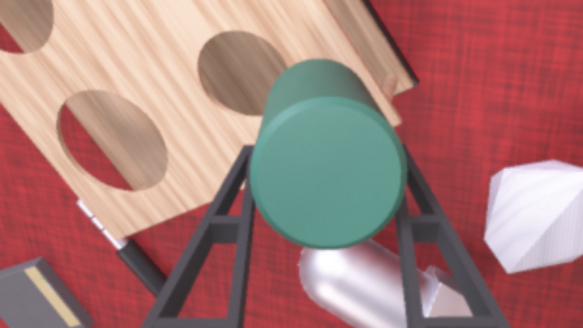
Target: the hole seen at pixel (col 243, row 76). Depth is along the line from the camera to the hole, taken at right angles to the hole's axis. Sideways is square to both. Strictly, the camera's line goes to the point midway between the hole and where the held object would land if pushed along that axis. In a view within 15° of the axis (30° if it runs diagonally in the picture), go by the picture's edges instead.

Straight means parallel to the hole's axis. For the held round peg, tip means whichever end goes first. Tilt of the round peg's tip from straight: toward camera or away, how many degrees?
Away, 26°
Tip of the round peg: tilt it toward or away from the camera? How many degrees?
Toward, 26°
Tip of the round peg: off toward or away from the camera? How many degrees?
Away, 26°
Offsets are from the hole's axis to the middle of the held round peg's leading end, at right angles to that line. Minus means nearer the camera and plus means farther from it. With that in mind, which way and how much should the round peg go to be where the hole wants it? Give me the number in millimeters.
+16 mm
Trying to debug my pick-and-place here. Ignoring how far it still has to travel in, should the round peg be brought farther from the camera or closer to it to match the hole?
Farther
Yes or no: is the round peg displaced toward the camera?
Yes
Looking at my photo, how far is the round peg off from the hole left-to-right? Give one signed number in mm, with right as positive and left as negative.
+25 mm
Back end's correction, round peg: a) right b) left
b
